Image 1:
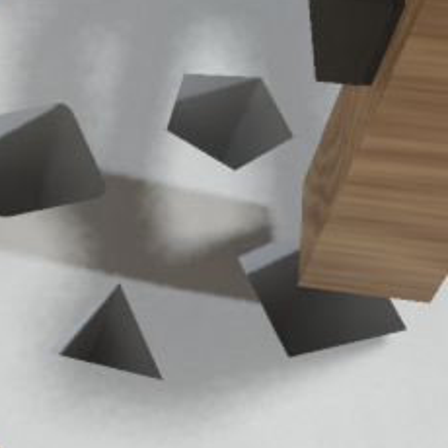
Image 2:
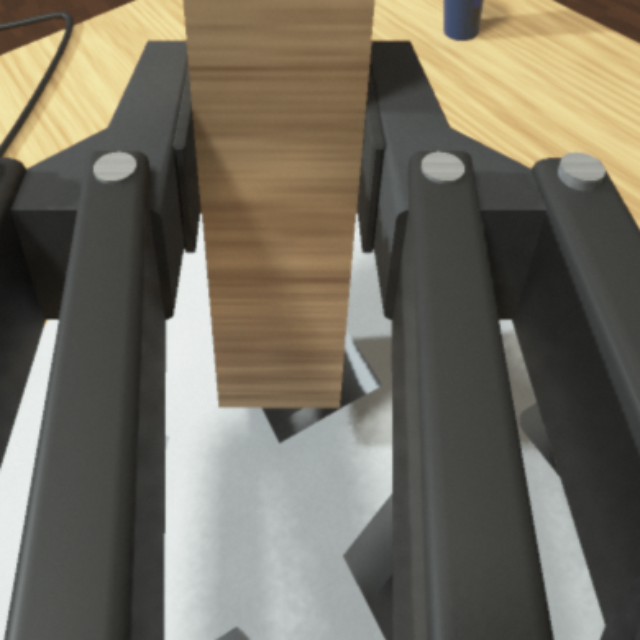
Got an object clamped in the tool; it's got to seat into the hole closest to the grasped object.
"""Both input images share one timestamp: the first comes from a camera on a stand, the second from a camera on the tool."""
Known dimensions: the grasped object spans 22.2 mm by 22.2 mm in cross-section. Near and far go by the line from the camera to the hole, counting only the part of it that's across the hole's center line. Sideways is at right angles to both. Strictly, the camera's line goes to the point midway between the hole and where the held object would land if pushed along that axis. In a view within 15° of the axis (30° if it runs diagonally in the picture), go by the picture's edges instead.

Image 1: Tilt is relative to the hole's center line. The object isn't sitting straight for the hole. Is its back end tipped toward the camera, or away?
Toward

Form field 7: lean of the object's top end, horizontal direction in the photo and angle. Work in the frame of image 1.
Left, 3.6°

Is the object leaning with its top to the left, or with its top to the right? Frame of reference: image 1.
Top to the left

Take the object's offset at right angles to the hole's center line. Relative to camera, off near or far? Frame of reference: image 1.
Far

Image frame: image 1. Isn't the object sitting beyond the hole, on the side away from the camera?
Yes

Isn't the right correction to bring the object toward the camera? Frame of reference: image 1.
Yes

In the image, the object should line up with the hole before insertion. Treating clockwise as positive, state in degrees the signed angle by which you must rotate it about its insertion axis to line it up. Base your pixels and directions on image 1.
-26.7°

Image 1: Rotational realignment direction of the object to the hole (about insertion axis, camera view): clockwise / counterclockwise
counterclockwise

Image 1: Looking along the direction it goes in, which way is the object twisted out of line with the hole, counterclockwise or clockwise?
It's twisted 26.7° clockwise out of line.

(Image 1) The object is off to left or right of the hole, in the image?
Right

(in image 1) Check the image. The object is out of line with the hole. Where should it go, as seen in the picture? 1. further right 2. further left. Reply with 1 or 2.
2

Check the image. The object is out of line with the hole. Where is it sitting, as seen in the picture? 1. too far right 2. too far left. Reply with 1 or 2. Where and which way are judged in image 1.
1
